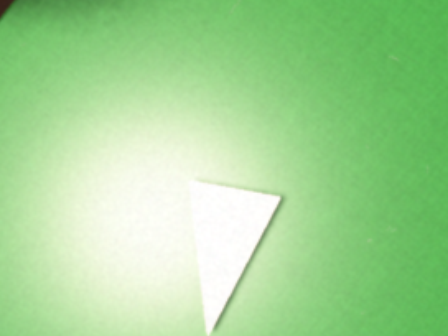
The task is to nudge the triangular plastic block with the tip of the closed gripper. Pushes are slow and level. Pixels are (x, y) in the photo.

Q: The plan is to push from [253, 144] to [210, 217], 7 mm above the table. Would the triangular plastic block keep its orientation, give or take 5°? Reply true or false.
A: false
